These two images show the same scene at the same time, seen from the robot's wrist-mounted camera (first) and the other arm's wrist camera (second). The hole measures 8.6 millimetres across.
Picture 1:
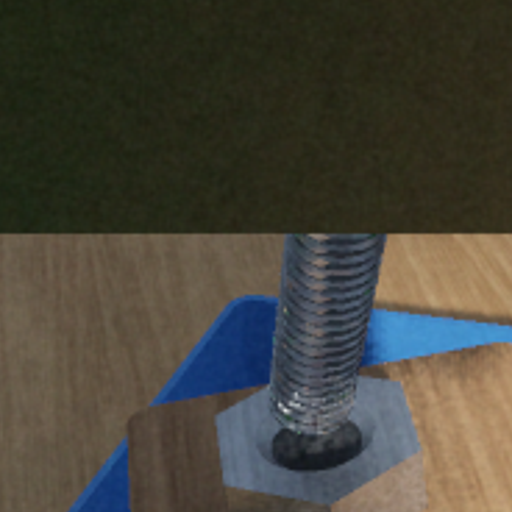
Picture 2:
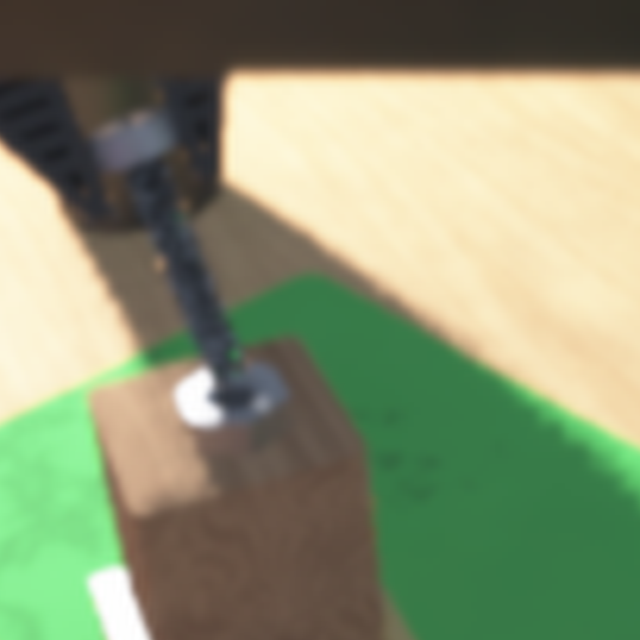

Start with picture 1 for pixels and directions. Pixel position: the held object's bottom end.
(309, 402)
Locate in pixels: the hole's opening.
(314, 432)
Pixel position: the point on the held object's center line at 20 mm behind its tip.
(331, 259)
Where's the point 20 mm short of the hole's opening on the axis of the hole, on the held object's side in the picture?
(285, 250)
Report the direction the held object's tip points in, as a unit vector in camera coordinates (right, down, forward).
[0.00, 0.55, 0.83]
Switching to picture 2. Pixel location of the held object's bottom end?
(230, 378)
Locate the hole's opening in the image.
(232, 393)
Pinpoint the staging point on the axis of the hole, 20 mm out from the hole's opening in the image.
(217, 297)
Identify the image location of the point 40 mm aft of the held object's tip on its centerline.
(144, 168)
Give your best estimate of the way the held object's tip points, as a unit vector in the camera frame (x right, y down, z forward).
[0.34, 0.90, 0.28]
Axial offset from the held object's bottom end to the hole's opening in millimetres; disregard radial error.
3.4 mm
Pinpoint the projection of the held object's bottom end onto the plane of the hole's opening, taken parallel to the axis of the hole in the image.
(233, 393)
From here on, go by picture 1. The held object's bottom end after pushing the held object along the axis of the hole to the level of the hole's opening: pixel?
(314, 430)
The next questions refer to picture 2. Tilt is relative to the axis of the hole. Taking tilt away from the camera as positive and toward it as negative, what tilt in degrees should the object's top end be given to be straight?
-17°
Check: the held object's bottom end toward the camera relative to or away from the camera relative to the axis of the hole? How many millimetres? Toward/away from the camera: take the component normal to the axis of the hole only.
toward, 0.3 mm
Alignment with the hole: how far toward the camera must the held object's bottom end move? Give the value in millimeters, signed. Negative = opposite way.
-0.3
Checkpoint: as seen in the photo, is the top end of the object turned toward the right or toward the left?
left
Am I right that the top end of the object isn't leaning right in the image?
Yes
